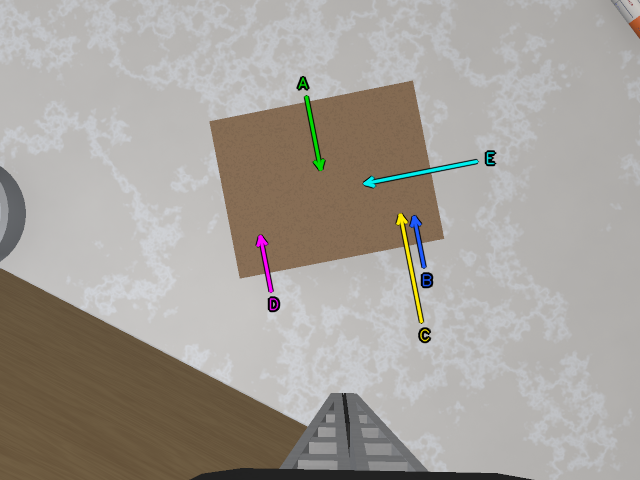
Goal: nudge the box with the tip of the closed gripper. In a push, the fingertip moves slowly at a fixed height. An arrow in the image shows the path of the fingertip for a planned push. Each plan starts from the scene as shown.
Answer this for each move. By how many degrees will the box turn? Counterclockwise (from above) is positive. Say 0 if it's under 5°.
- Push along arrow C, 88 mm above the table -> 14
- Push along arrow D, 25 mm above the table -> -19
